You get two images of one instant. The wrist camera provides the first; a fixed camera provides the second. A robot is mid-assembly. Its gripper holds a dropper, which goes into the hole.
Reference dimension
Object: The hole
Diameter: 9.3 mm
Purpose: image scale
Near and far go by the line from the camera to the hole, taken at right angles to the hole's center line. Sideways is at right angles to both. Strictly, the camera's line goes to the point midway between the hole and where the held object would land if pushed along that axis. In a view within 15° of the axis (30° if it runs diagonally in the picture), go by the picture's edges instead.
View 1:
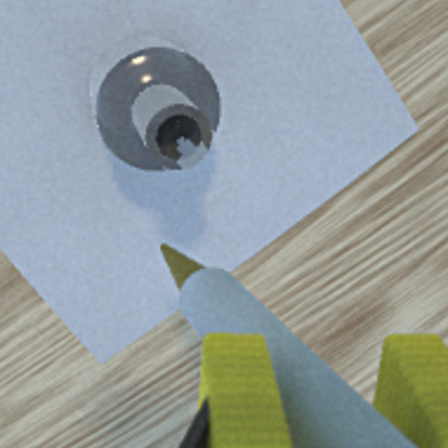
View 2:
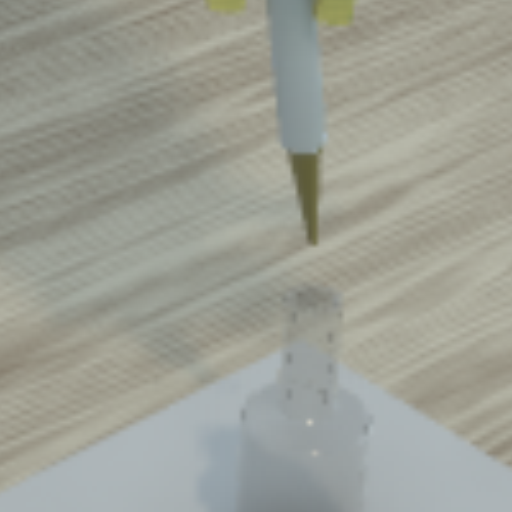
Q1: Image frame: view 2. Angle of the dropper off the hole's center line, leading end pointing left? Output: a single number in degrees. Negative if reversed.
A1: -8
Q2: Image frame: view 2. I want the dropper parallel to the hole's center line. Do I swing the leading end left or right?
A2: left
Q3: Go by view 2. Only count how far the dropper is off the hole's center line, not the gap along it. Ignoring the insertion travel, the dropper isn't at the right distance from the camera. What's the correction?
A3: Bring it closer to the camera.
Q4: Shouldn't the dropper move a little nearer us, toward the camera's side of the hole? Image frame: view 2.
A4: Yes
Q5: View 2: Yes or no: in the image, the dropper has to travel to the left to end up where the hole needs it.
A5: No
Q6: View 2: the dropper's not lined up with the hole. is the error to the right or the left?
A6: to the left
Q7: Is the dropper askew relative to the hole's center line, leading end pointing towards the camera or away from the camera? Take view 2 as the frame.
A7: away
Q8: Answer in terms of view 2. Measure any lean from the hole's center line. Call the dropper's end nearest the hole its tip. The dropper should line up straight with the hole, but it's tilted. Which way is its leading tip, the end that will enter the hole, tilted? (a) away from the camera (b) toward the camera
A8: a
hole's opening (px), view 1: [178, 137]
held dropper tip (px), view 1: [163, 247]
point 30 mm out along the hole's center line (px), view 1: [206, 174]
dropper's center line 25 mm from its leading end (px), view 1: [201, 288]
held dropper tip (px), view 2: [313, 244]
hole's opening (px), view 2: [314, 299]
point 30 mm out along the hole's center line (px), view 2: [322, 186]
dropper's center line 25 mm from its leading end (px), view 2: [304, 155]
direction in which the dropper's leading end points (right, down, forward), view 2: [0.06, 0.86, 0.50]
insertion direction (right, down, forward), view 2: [-0.08, 0.89, 0.45]
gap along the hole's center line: 0.4 mm
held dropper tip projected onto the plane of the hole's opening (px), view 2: [312, 245]
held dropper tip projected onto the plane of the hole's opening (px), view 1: [163, 246]
